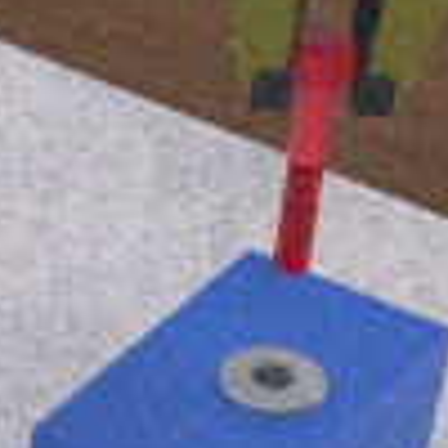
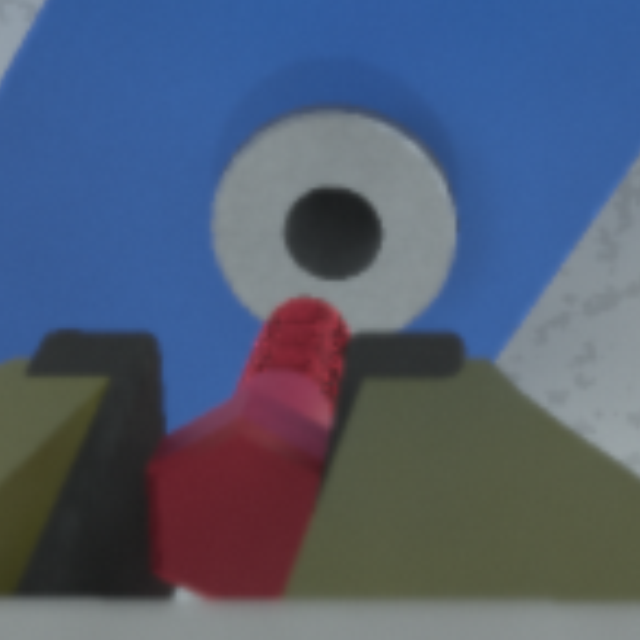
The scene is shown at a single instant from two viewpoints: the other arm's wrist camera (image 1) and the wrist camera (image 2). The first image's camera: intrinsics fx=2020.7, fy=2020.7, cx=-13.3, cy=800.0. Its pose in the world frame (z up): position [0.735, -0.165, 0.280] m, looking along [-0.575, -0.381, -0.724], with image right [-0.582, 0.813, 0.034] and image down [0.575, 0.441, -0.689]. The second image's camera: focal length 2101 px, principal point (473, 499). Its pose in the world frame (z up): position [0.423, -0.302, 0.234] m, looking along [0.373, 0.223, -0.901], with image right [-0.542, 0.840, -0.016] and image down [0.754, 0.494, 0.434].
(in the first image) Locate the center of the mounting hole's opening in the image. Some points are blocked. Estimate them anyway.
(273, 376)
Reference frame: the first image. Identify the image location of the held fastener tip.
(290, 269)
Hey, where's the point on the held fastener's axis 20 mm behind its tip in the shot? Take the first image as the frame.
(308, 147)
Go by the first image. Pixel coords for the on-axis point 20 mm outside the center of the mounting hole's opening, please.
(290, 271)
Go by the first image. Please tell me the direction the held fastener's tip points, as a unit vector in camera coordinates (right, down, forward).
[-0.05, 0.77, 0.63]
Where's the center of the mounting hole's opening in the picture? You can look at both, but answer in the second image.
(333, 233)
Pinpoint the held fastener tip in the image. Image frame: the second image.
(306, 339)
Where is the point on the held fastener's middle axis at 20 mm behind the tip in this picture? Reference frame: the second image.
(276, 428)
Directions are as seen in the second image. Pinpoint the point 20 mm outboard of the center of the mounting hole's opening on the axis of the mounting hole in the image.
(309, 331)
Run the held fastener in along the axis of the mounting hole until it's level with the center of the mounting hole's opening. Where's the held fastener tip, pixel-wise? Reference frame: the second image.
(331, 237)
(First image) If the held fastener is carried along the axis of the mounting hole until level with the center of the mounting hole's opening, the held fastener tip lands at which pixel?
(272, 377)
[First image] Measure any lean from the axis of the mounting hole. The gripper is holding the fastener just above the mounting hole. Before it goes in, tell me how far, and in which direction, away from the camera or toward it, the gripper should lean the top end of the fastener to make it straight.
7 degrees, toward the camera
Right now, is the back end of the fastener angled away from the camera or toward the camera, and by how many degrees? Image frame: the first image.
Away from the camera, 7 degrees
